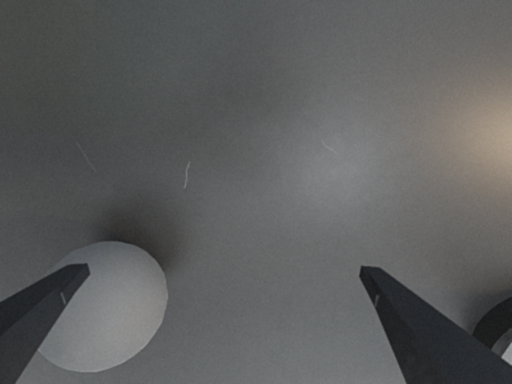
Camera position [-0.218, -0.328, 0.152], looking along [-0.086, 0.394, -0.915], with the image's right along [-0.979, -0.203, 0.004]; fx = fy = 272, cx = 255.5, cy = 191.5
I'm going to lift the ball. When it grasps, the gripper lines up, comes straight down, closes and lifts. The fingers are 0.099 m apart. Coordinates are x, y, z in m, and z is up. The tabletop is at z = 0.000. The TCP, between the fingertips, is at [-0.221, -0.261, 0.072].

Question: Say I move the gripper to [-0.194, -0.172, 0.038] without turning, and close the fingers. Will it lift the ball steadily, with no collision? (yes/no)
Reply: no

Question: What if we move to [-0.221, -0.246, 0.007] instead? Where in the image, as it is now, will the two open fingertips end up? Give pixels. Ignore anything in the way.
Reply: [150, 216] and [313, 218]

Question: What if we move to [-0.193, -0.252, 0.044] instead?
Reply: [62, 232] and [275, 235]

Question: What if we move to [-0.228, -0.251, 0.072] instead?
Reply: [109, 291] and [368, 293]

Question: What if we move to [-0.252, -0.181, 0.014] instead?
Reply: [188, 310] and [331, 311]

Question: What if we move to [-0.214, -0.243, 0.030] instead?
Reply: [121, 240] and [308, 242]

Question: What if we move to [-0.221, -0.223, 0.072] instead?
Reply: [93, 337] and [327, 338]

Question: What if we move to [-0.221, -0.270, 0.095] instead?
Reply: [42, 296] and [400, 299]
